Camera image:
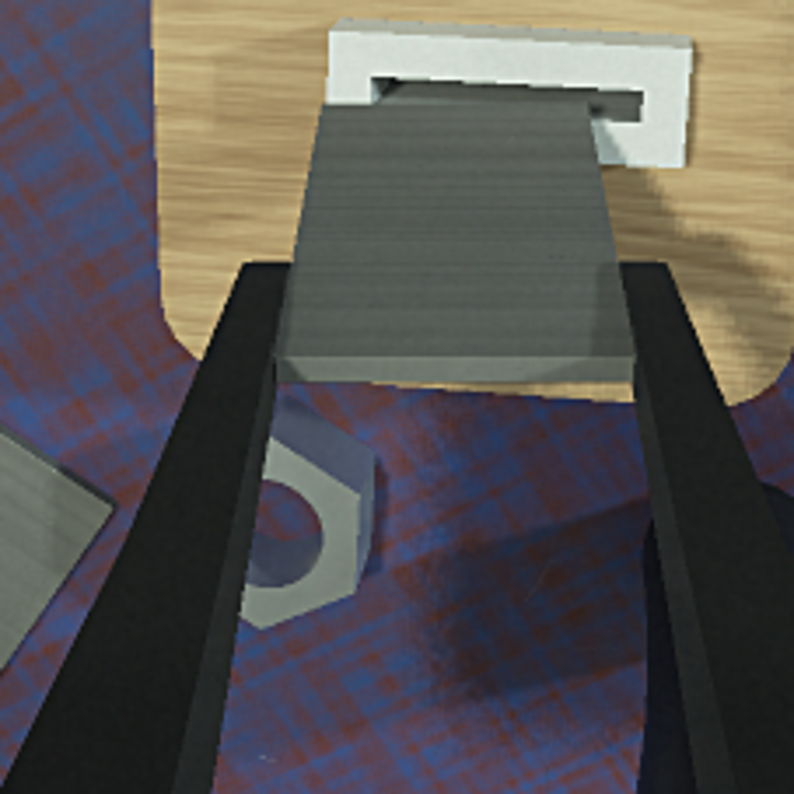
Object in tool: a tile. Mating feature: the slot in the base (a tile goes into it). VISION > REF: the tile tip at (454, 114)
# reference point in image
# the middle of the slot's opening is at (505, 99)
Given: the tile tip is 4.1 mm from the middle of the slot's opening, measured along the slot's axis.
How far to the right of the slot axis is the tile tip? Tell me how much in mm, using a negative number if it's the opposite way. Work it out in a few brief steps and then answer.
Tip at (454, 114), slot at (505, 99)
Gap along the axis ≈ 4.1 mm
Pushed straight in, it lands at (458, 107)
Its miss has a component of 47.4 px left
Scale that way ≈ 7.27 px/mm
Offset = 47.4 / 7.27 = 6.5 mm
Answer: -6.5
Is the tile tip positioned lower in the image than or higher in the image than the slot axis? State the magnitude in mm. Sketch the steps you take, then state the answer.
Tip at (454, 114), slot at (505, 99)
Gap along the axis ≈ 4.1 mm
Pushed straight in, it lands at (458, 107)
Its miss has a component of 8.7 px toward the bottom of the picture
Scale that way ≈ 7.15 px/mm
Offset = 8.7 / 7.15 = 1.2 mm
Answer: Lower, 1.2 mm
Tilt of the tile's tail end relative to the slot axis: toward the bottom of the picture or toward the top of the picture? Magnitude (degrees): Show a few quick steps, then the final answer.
Tip at (454, 114)
50 mm back along its center line: (454, 290)
If it were straight, that would be at (400, 222)
The difference has a component of 68.5 px toward the bottom of the picture
At about 8.86 px/mm, that's 68.5 / 8.86 = 7.7 mm
Its tail end leans asin(7.7 / 50) = 9° that way, so its tip points toward the top of the picture
Answer: Down, 9°
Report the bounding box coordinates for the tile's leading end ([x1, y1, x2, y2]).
[321, 103, 587, 124]
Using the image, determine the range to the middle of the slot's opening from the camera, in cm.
22.6 cm
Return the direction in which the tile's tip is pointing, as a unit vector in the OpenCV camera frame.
[0.00, -0.46, 0.89]
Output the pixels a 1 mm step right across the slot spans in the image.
7.3
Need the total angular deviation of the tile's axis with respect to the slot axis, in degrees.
11°
